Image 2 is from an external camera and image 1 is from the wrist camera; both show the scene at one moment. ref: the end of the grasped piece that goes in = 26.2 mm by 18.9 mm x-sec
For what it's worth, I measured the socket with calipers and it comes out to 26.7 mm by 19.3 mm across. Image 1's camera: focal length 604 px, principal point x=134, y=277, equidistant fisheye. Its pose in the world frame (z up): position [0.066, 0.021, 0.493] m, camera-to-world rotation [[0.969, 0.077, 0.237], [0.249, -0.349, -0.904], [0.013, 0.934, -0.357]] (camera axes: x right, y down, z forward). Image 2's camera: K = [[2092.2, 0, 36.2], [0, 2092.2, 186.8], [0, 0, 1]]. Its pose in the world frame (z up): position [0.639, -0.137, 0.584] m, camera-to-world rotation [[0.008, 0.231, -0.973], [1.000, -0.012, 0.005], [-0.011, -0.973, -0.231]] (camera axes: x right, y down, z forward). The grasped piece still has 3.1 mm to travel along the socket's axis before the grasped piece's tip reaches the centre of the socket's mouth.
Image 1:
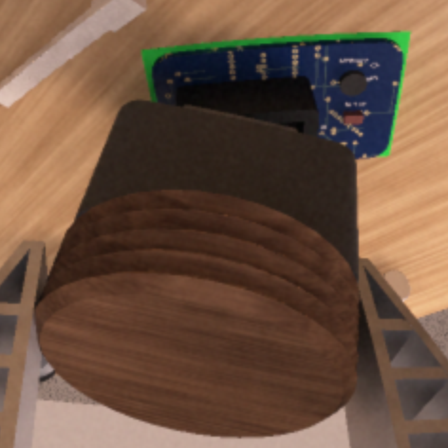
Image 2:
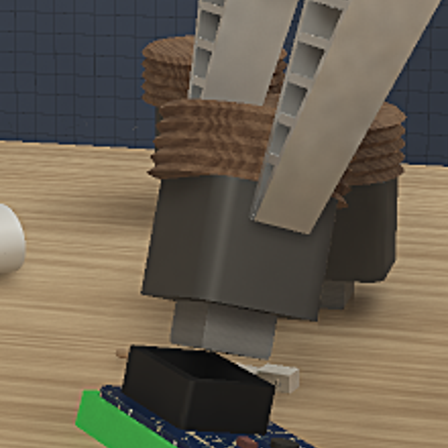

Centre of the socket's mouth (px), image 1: x=249, y=153
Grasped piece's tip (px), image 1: x=234, y=145
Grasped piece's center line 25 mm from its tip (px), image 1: x=220, y=222
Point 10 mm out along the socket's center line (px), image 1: x=254, y=183
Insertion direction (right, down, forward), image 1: [0.03, -0.84, 0.55]
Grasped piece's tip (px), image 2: x=218, y=351
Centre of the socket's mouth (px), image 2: x=202, y=365
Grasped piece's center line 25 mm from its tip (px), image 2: x=234, y=257
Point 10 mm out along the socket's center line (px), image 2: x=209, y=328
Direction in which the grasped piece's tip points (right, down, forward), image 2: [-0.18, 0.98, -0.07]
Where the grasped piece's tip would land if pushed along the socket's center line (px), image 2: x=216, y=363
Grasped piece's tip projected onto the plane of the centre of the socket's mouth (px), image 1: x=233, y=136

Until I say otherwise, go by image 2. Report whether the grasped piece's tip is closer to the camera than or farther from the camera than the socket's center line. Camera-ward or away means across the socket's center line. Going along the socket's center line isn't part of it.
Farther

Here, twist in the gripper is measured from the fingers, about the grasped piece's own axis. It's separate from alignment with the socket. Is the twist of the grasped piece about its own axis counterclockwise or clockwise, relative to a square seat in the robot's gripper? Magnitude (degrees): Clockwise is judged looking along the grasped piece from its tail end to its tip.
0 degrees

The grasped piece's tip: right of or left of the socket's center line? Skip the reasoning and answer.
Right

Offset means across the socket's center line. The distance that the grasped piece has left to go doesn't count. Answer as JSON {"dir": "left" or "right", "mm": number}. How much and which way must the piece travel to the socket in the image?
{"dir": "left", "mm": 3.4}

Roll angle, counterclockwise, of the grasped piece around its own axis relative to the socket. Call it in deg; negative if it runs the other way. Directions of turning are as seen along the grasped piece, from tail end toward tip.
-13

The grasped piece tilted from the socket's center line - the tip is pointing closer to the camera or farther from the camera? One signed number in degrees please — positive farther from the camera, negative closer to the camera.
-12

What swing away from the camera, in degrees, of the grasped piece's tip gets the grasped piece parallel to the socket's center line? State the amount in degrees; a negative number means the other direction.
+12

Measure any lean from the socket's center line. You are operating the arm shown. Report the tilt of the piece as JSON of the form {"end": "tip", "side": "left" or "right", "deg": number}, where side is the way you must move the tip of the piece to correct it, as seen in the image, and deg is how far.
{"end": "tip", "side": "left", "deg": 2}

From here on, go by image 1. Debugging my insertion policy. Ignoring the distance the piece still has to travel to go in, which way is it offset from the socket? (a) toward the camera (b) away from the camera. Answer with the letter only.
a

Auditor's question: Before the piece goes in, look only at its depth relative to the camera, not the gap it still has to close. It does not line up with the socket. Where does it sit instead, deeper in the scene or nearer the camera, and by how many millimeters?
Nearer the camera, 6.6 mm
